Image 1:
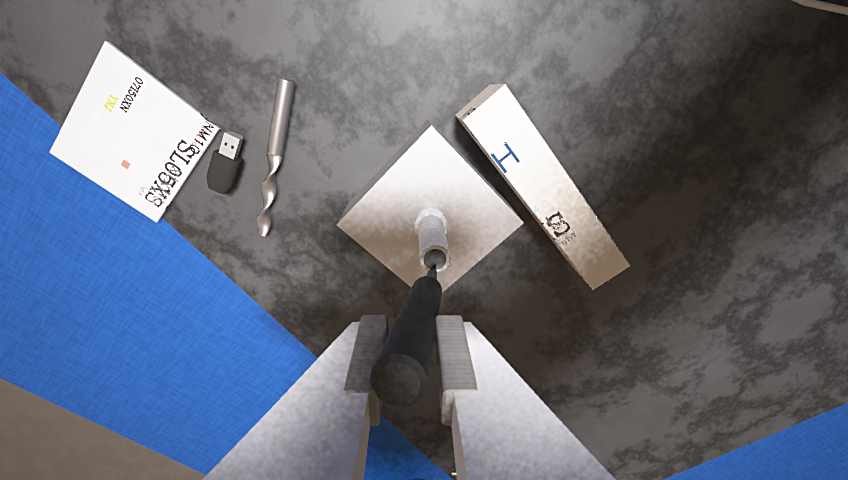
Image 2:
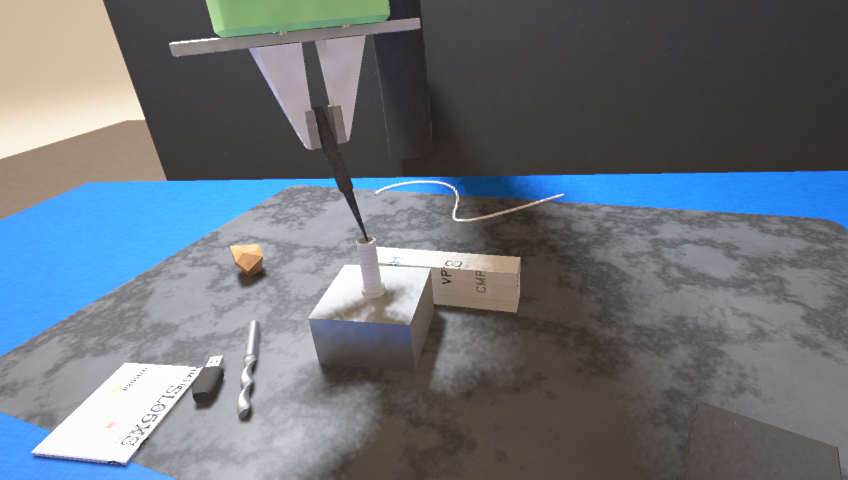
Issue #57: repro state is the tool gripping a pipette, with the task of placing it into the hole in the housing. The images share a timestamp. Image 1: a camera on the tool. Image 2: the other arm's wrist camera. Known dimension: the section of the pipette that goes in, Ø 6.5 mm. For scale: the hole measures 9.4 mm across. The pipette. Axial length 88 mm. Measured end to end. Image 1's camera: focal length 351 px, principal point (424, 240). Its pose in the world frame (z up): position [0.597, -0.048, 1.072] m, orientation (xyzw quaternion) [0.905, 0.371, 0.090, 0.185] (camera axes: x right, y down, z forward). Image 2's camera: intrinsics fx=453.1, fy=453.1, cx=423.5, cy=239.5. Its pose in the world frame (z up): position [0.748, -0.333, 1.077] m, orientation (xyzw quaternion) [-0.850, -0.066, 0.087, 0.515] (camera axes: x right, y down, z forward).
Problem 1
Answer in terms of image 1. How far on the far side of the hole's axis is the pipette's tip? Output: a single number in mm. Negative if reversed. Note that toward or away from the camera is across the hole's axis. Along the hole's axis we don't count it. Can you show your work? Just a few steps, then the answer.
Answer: Image 1: tip at (434, 265), hole at (434, 259)
Image 2: tip at (367, 241), hole at (365, 240)
Let g be the gap along the axis, d the offset away from image 1's camera, and s the offset to the right in image 1
s ≈ -0.3 mm
In image 1 it looks 2.5 mm out along the axis: 0.46 g + 0.89 d = 2.5
In image 2 it looks -0.8 mm out along the axis: 0.9 g - 0.38 d + 0.22 s = -0.8
Solving: g = 0.3 mm, d = 2.7 mm
Final answer: 2.7
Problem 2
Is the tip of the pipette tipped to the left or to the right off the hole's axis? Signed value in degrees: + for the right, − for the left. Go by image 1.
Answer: 5
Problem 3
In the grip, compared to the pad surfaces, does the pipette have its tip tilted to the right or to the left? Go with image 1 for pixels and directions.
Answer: Right
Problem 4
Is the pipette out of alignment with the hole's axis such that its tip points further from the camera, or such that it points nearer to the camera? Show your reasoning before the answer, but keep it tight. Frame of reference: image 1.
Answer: Tip at (434, 265)
50 mm back along its center line: (422, 306)
If it were straight, that would be at (444, 351)
The difference has a component of 42.2 px nearer to the camera
At about 3.03 px/mm, that's 42.2 / 3.03 = 13.9 mm
Its back end leans asin(13.9 / 50) = 16° that way, so its tip points further from the camera
Final answer: Further
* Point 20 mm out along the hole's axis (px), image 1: (438, 285)
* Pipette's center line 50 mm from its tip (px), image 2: (337, 167)
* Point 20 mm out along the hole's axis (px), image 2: (361, 211)
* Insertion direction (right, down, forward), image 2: [0.08, 0.89, 0.45]
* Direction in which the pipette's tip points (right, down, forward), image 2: [0.32, 0.90, 0.29]
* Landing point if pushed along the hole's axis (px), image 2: (367, 241)
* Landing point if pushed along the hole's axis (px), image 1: (434, 265)
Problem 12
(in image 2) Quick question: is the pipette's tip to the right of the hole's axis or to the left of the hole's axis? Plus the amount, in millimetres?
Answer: Right, 1.0 mm
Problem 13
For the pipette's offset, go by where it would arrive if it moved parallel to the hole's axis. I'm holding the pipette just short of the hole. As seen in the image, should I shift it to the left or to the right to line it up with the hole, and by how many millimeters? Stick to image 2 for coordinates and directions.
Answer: To the left, 1.0 mm
